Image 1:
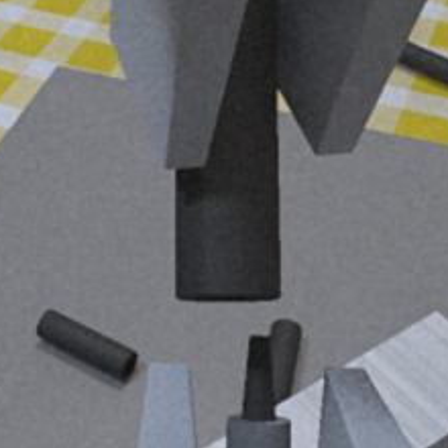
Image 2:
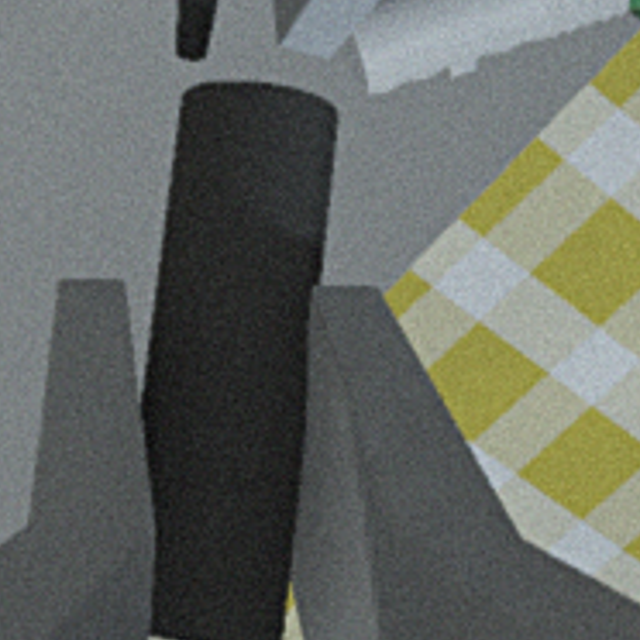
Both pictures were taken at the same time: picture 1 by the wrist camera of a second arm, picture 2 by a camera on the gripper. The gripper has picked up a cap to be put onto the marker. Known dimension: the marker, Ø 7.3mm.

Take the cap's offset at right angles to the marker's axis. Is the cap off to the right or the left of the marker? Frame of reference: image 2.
It's off to the right.

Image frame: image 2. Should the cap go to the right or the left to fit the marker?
It should go to the left.

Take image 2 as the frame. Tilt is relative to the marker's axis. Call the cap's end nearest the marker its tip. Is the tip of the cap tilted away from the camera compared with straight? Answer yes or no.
no

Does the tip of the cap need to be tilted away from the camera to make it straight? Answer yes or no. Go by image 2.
yes

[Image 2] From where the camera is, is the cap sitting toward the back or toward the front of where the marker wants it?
front

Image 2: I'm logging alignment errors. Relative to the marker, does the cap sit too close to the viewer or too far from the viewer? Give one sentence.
It sits too close to the viewer.

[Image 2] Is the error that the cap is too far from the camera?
No
